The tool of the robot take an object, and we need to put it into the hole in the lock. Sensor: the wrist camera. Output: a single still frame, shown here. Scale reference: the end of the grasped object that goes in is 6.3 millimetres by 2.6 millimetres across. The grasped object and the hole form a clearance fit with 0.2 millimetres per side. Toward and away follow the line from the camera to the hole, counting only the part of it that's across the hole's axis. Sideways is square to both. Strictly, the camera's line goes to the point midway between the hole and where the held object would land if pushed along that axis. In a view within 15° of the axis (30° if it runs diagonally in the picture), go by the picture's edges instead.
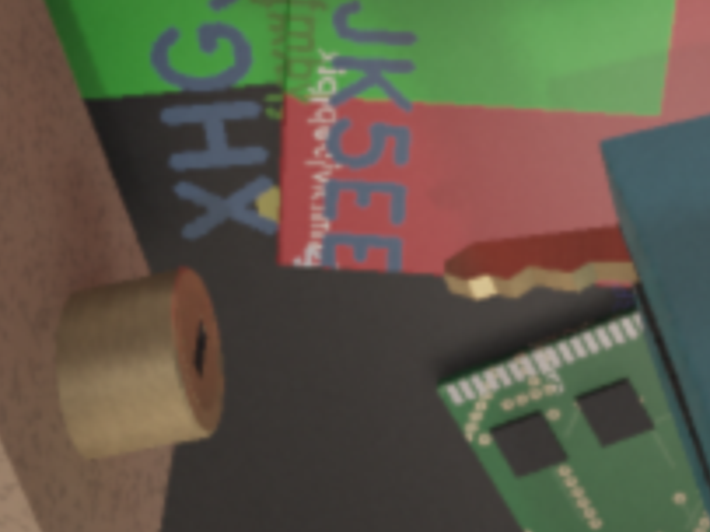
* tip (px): (448, 275)
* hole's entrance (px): (200, 349)
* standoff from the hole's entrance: 28.9 mm
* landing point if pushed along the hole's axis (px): (203, 326)
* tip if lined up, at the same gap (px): (450, 297)

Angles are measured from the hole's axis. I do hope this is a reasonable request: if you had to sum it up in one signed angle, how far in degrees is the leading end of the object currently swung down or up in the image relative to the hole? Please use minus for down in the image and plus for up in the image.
+5°

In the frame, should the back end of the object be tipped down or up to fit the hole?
up

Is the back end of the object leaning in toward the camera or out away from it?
toward

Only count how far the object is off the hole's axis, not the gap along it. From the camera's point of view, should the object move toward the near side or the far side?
Toward the near side.

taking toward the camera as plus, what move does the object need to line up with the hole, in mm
+2.6 mm
